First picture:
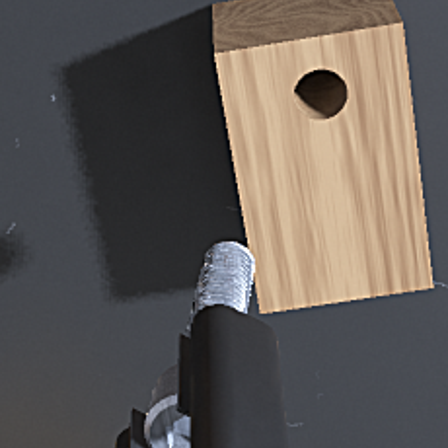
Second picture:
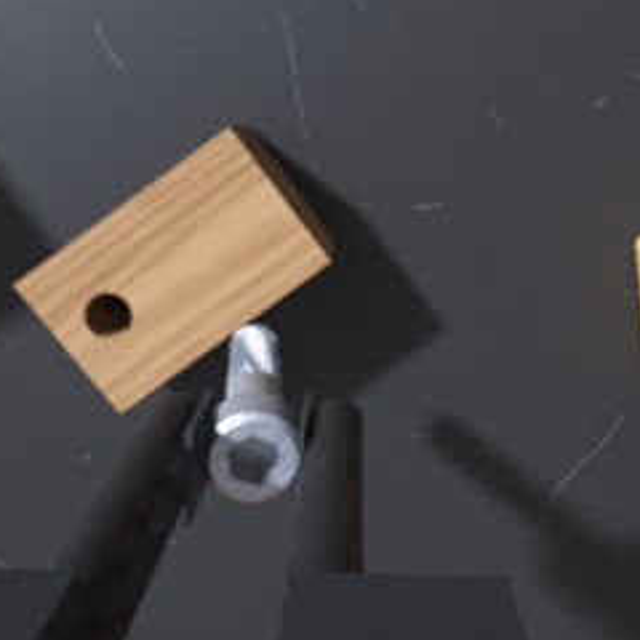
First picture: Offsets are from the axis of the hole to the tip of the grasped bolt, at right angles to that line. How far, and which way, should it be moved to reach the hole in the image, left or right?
17.3 mm right

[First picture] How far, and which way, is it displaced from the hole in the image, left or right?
17.3 mm left

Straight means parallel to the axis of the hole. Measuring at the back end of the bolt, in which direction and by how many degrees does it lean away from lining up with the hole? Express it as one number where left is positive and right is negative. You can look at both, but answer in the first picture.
+7.8°

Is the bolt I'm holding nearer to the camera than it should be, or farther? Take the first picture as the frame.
It's farther than it should be.

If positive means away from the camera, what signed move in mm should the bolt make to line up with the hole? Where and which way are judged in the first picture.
-20.3 mm
